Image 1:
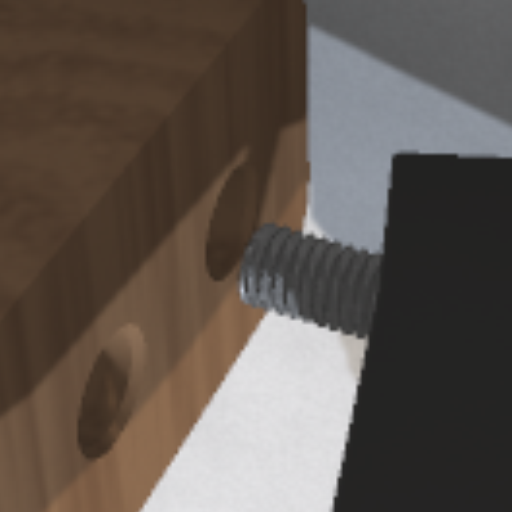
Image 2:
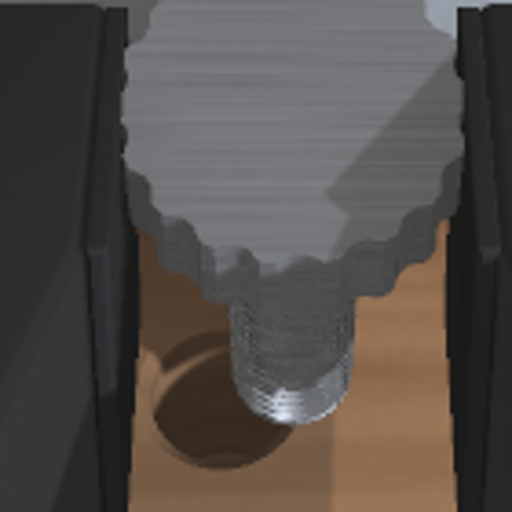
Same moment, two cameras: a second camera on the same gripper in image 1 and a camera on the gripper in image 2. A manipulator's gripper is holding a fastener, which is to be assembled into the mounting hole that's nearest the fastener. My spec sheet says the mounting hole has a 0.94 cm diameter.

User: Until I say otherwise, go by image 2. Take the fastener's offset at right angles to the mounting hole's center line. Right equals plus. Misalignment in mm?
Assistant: 4.7 mm
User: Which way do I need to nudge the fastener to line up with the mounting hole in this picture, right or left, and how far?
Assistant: Left, 4.7 mm
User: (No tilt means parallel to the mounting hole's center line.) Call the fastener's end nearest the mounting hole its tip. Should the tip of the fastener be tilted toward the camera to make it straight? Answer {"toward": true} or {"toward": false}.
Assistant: {"toward": true}
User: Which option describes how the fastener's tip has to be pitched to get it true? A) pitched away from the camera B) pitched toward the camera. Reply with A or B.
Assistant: B
